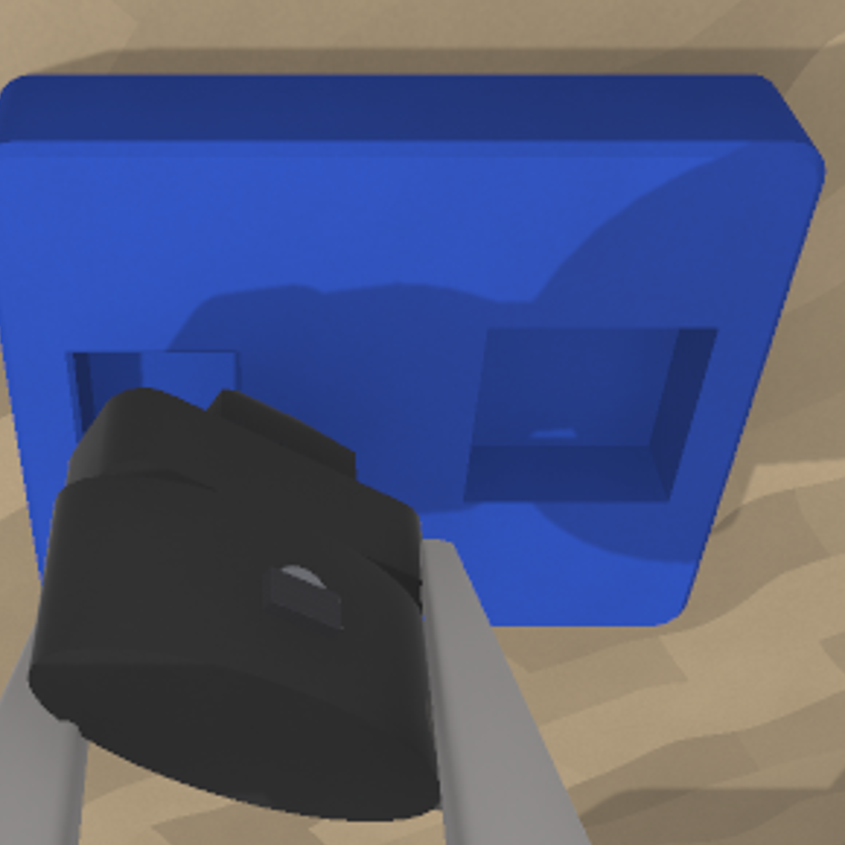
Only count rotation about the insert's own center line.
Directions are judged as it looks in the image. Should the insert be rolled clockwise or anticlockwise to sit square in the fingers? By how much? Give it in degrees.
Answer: anticlockwise, 32 degrees
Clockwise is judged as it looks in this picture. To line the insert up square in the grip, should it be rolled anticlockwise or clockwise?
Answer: anticlockwise
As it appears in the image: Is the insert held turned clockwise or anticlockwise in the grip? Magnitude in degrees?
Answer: clockwise, 32 degrees
